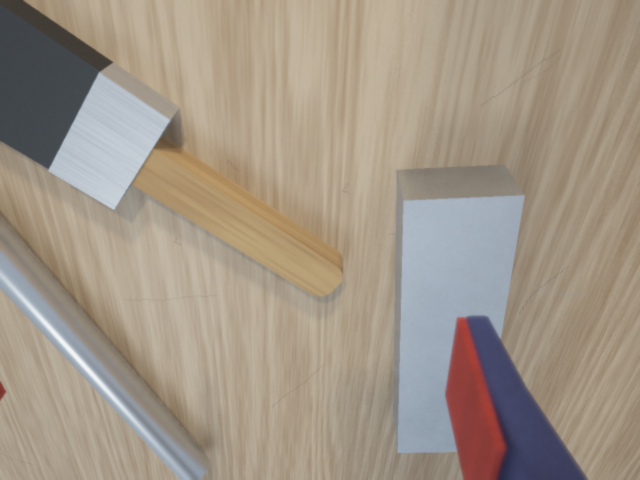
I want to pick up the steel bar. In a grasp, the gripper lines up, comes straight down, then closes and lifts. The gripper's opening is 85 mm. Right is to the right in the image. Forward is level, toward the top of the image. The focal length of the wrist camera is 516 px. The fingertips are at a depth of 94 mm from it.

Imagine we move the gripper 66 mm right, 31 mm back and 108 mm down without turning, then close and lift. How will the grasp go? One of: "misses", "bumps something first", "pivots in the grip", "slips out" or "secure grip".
pivots in the grip

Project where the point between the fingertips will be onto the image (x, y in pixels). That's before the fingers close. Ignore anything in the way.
(450, 214)

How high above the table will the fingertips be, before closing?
7 mm

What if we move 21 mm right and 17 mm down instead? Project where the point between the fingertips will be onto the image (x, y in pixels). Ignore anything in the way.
(332, 297)

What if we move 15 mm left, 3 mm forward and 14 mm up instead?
(100, 406)

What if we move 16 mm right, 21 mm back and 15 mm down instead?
(309, 375)

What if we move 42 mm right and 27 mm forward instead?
(471, 232)
